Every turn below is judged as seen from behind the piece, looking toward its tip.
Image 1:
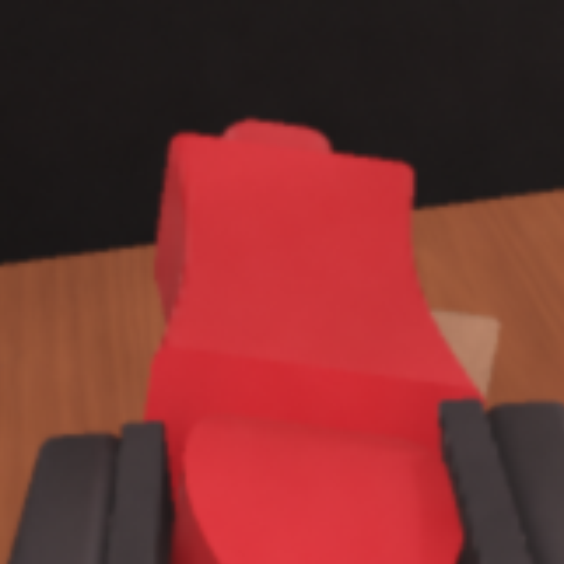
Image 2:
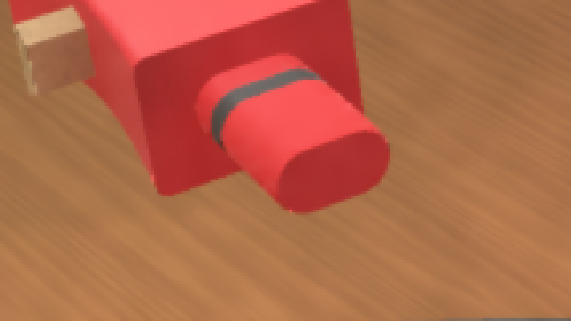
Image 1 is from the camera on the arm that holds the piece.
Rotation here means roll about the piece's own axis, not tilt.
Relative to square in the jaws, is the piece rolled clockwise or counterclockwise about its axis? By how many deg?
13° clockwise
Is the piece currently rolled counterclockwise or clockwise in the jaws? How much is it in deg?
13° clockwise
